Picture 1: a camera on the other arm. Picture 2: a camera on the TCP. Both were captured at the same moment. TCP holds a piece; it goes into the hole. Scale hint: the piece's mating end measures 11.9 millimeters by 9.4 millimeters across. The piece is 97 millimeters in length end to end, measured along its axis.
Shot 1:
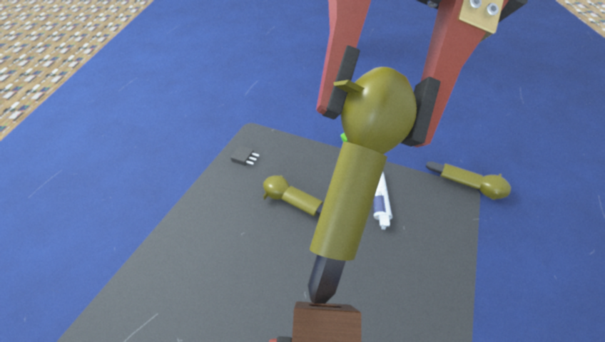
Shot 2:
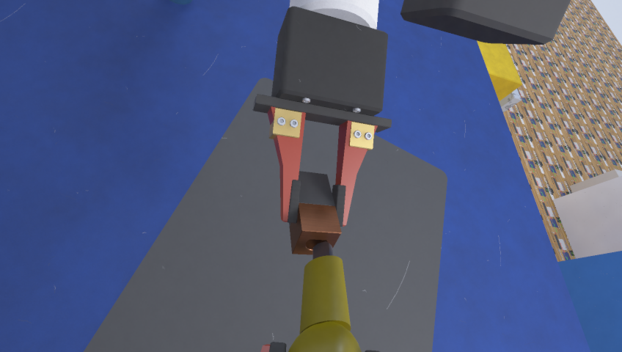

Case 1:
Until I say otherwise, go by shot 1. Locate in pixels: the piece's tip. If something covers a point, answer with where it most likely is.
(317, 301)
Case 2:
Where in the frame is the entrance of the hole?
(325, 305)
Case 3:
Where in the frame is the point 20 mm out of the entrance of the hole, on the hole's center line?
(326, 255)
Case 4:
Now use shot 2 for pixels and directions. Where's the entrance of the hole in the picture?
(316, 244)
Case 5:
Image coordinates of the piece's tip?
(322, 244)
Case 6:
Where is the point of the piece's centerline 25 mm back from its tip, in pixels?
(323, 270)
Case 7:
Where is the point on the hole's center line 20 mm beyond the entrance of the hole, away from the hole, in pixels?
(321, 273)
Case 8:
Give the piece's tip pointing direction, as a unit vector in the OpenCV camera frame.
[0.02, -0.34, 0.94]
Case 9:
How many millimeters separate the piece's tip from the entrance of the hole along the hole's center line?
1.8 mm
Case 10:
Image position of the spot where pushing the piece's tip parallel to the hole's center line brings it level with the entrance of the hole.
(322, 242)
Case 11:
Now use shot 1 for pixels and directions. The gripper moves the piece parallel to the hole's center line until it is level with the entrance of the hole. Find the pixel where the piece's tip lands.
(317, 305)
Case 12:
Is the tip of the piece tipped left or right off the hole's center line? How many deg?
16° left
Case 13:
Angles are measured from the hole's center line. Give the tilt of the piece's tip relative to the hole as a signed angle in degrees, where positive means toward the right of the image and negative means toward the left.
-16°
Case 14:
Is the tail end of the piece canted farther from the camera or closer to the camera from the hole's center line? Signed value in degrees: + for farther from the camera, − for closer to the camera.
-20
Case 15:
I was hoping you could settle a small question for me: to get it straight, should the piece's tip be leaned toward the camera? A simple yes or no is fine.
Yes
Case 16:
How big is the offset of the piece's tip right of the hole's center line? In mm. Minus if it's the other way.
-3.2
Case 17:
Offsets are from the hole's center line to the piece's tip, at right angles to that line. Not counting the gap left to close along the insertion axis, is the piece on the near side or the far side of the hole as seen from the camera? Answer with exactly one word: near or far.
near
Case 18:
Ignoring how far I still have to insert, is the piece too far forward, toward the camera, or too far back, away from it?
It's too far forward.
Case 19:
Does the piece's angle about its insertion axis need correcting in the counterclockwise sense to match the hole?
No.
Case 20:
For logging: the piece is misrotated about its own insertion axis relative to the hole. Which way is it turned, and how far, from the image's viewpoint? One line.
counterclockwise 33 degrees
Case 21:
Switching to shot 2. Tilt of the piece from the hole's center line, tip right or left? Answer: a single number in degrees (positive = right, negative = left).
5
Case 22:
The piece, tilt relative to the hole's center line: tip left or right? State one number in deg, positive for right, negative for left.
5
